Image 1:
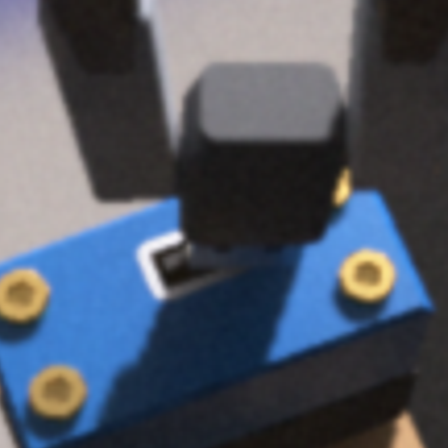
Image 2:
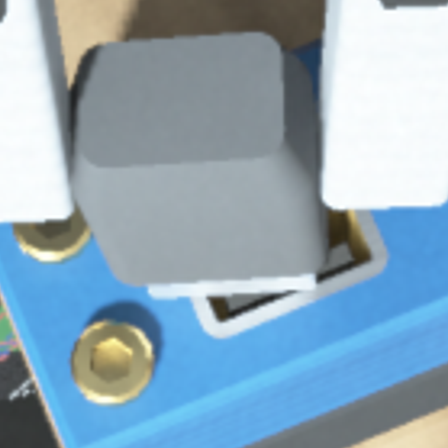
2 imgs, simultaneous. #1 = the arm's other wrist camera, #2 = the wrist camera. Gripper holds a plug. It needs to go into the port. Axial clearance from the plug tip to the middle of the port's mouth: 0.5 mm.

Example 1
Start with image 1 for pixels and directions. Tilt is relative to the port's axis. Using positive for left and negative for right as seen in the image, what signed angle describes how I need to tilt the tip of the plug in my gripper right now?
-3.1°
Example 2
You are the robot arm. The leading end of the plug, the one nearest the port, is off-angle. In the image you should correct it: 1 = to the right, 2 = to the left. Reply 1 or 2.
1
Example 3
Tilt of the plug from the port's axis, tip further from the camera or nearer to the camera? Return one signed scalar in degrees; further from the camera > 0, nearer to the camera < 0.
1.2
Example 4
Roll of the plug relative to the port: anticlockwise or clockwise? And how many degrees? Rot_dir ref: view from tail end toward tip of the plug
Clockwise, 20.4°
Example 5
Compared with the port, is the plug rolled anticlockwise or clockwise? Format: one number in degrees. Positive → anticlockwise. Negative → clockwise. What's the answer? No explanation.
-20.4
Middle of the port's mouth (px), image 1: [209, 252]
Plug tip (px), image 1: [243, 248]
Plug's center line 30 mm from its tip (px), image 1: [265, 126]
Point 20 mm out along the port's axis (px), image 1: [207, 171]
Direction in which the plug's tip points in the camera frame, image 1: [-0.07, 0.22, 0.97]
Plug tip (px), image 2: [232, 264]
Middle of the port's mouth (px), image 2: [283, 262]
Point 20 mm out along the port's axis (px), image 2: [280, 184]
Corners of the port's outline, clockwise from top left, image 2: [192, 265], [349, 200], [374, 260], [217, 325]
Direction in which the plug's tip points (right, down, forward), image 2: [0.11, 0.11, 0.99]
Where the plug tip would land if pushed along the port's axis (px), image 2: [232, 266]
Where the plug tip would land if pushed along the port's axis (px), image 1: [243, 250]
